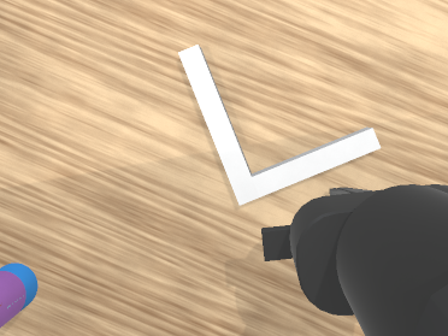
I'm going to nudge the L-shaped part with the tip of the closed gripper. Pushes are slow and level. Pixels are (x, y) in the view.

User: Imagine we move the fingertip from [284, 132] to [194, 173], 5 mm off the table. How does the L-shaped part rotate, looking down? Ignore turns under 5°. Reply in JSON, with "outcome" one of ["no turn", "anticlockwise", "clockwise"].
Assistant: {"outcome": "no turn"}
